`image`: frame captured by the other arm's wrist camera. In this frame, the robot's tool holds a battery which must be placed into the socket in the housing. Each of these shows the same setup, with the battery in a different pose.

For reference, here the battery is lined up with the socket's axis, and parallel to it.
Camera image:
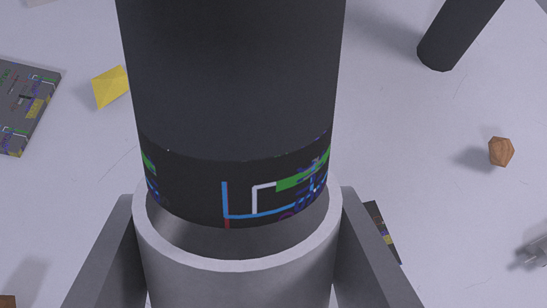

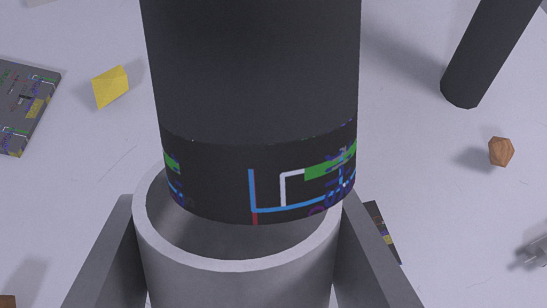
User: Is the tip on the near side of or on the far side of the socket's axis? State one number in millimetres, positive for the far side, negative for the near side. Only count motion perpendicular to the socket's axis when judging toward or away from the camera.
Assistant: -3
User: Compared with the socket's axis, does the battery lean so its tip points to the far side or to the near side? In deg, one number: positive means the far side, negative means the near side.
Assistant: -10
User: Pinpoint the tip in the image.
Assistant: [262, 175]
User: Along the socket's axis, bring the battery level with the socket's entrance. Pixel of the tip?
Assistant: [262, 201]
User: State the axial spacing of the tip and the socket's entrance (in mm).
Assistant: 6

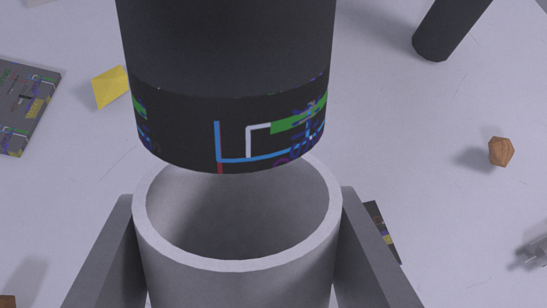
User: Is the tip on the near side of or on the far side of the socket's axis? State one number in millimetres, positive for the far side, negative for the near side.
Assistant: 3
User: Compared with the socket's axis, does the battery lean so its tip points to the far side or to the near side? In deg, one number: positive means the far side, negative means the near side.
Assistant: 0
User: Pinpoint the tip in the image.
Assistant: [232, 120]
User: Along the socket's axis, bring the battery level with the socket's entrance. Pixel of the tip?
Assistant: [234, 182]
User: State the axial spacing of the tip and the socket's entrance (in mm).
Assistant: 14

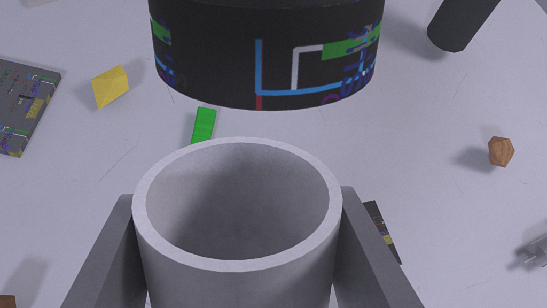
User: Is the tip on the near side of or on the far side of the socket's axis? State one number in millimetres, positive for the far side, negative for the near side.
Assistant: -2
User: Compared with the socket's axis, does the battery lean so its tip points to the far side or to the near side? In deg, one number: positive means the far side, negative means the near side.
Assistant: -1
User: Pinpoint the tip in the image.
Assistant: [265, 62]
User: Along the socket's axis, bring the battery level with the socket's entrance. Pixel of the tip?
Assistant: [264, 198]
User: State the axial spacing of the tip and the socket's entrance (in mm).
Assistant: 27
